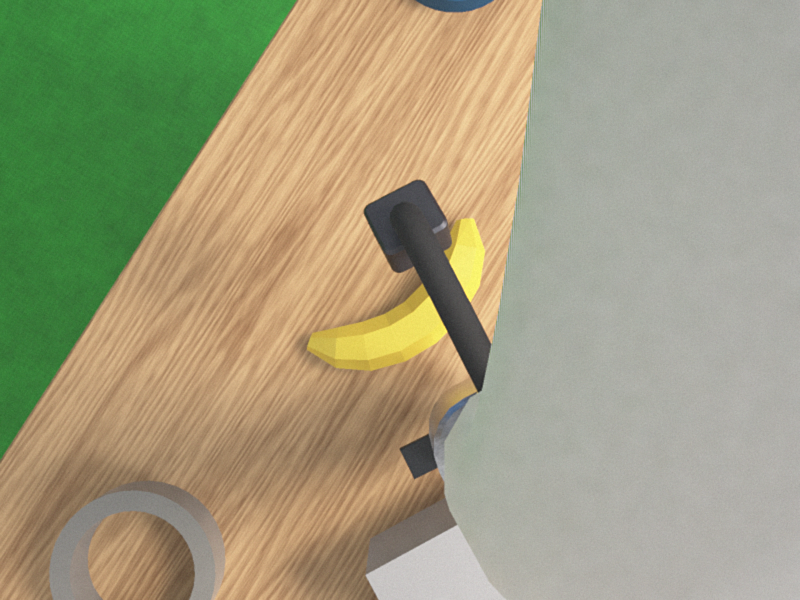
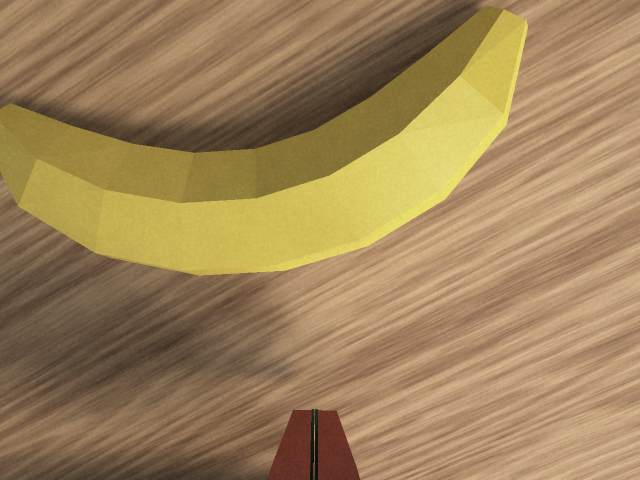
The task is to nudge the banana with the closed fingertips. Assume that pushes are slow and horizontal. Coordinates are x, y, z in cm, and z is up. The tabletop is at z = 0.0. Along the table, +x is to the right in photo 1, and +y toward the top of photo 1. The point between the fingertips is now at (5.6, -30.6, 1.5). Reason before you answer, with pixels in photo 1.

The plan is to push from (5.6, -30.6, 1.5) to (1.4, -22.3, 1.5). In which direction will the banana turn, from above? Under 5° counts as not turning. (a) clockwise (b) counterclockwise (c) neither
Center of mass: (412, 312)
Path: (482, 404) to (415, 271)
Looking along the push, its line passes 1.3 cm right of the center of mass.
Pushing on the right turns it counterclockwise.
Answer: b
